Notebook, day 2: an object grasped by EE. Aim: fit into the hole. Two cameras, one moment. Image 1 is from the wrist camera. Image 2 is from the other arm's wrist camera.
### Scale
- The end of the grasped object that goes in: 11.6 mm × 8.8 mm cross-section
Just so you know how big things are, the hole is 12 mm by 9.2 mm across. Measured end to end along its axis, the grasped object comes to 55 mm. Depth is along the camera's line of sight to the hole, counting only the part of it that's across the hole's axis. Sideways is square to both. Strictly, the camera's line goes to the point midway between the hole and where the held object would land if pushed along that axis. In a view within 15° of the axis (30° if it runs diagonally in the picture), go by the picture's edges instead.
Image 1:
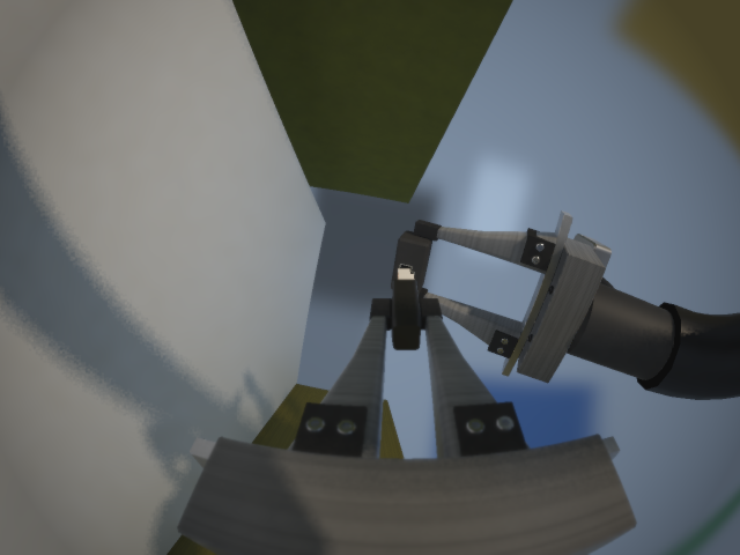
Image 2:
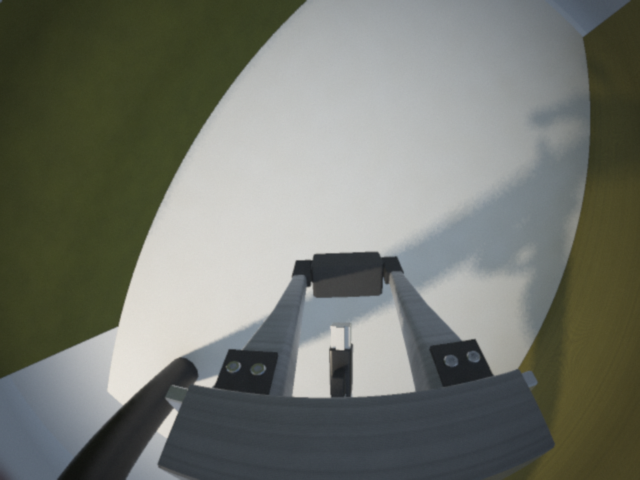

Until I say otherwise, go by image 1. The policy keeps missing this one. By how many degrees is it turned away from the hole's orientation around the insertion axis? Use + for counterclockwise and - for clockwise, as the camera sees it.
8.9°
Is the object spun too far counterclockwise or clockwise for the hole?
Counterclockwise
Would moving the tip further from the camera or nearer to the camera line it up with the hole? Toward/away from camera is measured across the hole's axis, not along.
further
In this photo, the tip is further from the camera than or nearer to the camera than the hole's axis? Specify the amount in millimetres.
nearer, 9.2 mm
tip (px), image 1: (403, 277)
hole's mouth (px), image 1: (404, 274)
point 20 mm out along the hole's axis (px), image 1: (396, 287)
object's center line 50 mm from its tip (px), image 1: (406, 330)
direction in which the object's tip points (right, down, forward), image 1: [0.08, -0.44, 0.89]
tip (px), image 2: (341, 324)
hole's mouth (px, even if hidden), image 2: (354, 288)
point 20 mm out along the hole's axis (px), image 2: (354, 316)
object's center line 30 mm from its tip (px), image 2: (341, 366)
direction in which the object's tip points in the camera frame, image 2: [-0.03, -1.00, -0.03]
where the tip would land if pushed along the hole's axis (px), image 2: (340, 291)
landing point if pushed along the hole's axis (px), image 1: (412, 263)
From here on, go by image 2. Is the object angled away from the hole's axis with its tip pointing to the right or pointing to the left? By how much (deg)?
0.0 deg
